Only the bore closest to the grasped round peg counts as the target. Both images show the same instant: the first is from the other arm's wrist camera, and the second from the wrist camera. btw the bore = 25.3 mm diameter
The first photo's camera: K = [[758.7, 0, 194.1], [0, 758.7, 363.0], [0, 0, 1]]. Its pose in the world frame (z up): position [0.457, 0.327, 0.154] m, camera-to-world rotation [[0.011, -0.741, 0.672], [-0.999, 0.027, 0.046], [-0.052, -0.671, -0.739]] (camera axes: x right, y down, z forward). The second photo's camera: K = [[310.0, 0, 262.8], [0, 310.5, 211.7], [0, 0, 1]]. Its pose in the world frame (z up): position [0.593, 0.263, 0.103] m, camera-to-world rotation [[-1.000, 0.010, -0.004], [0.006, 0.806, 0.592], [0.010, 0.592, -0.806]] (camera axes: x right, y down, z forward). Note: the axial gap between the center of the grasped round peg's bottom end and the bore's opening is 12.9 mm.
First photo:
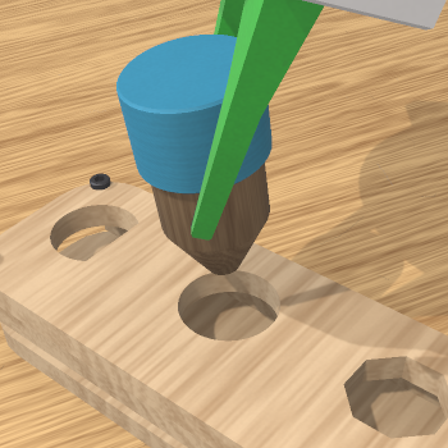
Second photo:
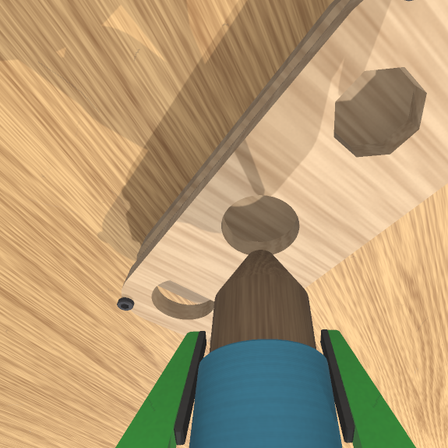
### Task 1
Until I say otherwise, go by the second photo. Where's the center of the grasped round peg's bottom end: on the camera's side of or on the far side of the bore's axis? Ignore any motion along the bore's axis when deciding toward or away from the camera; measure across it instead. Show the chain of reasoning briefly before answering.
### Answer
The second photo: tip at (260, 258), bore at (260, 228)
The first photo: tip at (224, 263), bore at (228, 303)
Let g be the gap along the axis, d the offset away from the second photo's camera, and s the offset to the right in the second photo
s ≈ 0.0 mm
In the second photo it looks 8.8 mm out along the axis: 0.63 g + 0.78 d = 8.8
In the first photo it looks -0.9 mm across the axis (right is positive): -1.0 d - 0.01 s = -0.9
Solving: g = 12.9 mm, d = 0.9 mm
Final answer: Far side
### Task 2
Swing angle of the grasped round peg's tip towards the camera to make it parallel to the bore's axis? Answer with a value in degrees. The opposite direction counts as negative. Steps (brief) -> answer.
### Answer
If it were straight, the grasped round peg would be seen about 45° from end-on
It's seen about 51° from end-on
Its tail end leans 51 - 45 = 6° away from the camera, so its tip points towards the camera
Final answer: -6
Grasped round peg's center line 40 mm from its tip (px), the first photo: (195, 109)
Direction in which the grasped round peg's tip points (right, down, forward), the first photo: [0.17, 0.65, 0.74]
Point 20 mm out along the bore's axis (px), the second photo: (260, 274)
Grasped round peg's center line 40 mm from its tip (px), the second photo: (264, 419)
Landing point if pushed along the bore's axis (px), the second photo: (260, 230)
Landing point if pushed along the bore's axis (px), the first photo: (225, 304)
